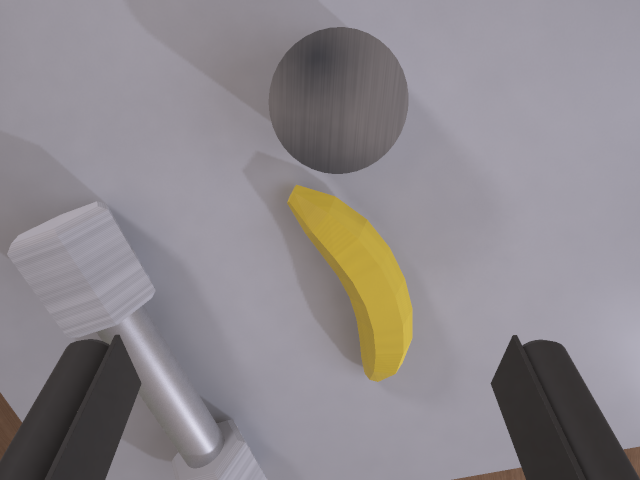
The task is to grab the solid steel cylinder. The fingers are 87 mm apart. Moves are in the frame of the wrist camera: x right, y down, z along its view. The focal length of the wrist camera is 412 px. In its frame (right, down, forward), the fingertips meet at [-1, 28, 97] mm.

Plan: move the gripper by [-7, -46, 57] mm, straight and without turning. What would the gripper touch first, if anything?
Nothing

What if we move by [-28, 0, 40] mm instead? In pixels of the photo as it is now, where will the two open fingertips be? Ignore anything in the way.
[103, 324] and [365, 325]

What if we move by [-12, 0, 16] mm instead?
[113, 342] and [429, 343]
